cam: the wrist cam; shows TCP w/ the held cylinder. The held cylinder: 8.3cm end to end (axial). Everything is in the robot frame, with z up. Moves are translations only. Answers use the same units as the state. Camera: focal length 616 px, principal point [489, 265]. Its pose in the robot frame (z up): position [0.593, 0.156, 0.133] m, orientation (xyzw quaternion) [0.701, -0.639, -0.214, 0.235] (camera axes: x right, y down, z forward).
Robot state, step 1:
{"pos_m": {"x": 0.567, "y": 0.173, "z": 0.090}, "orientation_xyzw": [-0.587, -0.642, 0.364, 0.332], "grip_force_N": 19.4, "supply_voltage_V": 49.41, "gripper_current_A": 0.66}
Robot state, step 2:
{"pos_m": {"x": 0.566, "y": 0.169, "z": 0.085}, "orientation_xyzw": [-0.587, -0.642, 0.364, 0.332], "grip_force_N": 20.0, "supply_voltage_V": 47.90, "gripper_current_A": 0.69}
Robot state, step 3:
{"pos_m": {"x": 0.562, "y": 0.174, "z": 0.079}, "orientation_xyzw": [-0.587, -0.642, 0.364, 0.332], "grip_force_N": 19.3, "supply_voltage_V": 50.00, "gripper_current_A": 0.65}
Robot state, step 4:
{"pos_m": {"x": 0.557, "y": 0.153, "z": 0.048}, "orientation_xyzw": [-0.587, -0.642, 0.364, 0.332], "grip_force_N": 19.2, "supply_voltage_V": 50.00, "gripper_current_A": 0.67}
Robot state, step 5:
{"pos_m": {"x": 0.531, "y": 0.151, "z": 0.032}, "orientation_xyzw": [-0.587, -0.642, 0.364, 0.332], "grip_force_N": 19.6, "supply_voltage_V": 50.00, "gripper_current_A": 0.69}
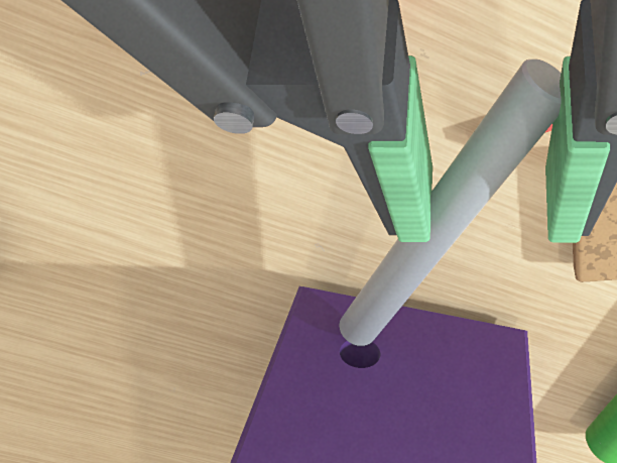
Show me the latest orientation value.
[-0.587, -0.642, 0.364, 0.332]
